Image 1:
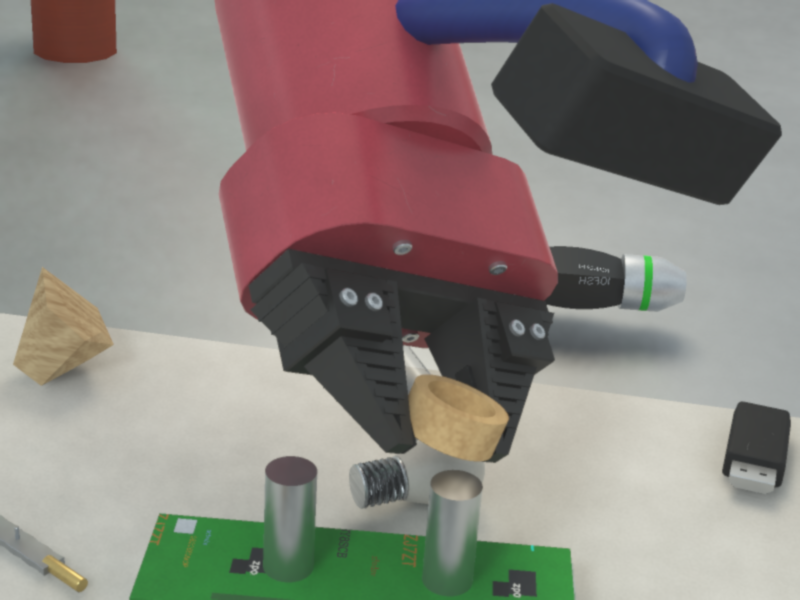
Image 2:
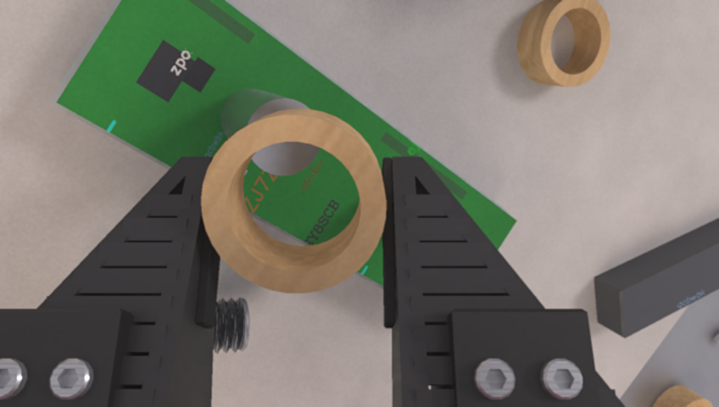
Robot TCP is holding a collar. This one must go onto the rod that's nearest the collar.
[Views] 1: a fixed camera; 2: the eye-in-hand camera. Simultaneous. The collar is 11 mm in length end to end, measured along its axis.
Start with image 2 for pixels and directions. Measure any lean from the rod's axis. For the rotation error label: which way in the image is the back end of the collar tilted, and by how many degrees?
Left, 22°
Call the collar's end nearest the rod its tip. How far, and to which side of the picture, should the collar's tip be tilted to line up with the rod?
22° to the left
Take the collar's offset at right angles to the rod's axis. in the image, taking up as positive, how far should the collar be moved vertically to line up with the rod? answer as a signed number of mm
+7 mm
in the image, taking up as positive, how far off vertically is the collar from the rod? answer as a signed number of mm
-7 mm
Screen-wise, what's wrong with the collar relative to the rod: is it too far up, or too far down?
It's too far down on the screen.
